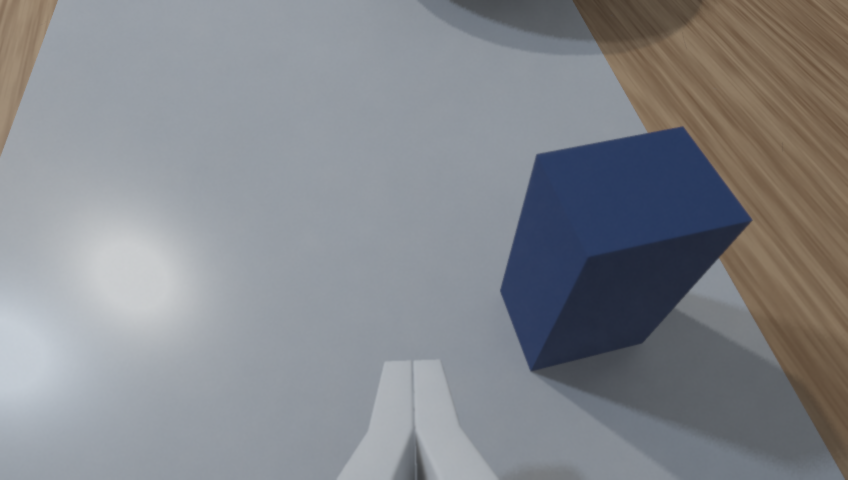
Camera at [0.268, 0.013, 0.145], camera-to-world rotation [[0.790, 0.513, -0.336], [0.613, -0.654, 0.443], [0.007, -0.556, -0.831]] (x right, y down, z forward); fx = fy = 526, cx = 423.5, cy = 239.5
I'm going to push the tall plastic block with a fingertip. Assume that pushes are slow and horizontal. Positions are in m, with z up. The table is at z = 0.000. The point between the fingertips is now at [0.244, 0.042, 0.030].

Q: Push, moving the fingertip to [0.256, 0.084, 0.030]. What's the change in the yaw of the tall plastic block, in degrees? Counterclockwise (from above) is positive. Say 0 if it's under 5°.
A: 0

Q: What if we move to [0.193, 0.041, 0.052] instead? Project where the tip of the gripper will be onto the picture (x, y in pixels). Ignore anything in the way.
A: [228, 216]

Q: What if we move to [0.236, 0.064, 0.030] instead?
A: [443, 295]
